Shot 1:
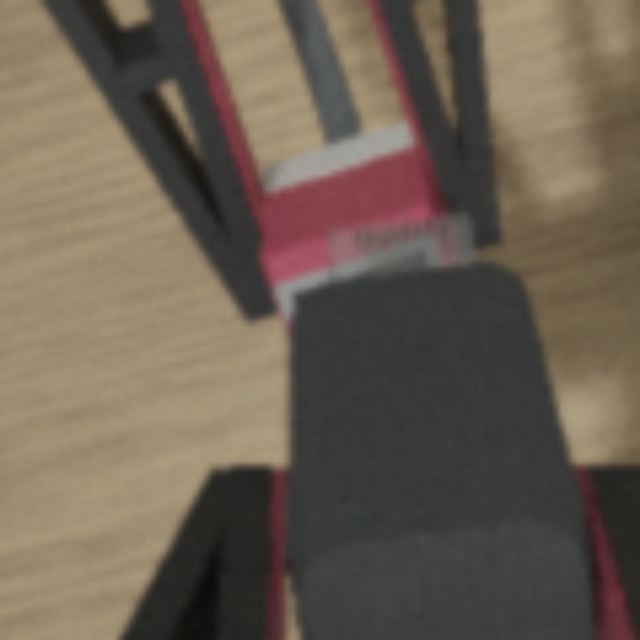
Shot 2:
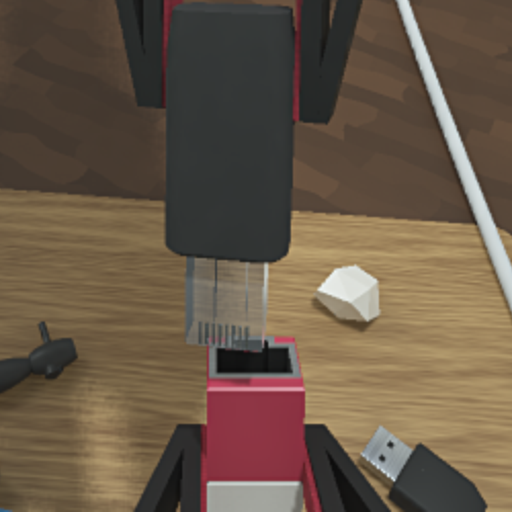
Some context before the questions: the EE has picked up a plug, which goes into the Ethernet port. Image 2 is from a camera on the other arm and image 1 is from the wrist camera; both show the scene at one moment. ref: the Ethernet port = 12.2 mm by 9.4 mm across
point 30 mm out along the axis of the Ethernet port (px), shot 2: (255, 184)

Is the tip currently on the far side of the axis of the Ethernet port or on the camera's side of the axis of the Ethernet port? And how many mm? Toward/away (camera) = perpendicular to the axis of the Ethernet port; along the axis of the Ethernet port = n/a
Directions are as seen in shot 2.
camera's side, 6.7 mm

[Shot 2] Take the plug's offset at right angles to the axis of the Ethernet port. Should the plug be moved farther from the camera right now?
Yes
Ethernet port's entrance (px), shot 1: (370, 311)

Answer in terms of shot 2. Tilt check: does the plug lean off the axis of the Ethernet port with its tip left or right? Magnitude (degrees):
left, 1 degree

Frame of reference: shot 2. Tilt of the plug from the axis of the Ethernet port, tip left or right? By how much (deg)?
left, 1 degree
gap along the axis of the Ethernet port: 8.0 mm
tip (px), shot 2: (226, 337)
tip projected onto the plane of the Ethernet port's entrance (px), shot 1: (398, 224)

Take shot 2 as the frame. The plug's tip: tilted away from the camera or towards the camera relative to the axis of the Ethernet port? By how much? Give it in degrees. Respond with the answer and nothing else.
towards, 1 degree

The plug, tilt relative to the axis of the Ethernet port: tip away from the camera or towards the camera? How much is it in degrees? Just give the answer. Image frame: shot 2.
towards, 1 degree
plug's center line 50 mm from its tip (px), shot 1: (445, 611)
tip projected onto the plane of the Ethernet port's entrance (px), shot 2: (226, 385)
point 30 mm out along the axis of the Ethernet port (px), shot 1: (388, 483)
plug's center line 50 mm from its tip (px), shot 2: (232, 14)

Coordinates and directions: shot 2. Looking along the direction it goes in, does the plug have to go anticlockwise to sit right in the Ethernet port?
Yes

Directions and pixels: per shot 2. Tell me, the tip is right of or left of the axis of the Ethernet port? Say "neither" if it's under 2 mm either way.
left

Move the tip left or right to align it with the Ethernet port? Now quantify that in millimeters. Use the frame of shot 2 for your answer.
right, 4.3 mm
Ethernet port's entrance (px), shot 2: (253, 360)
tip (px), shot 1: (403, 260)
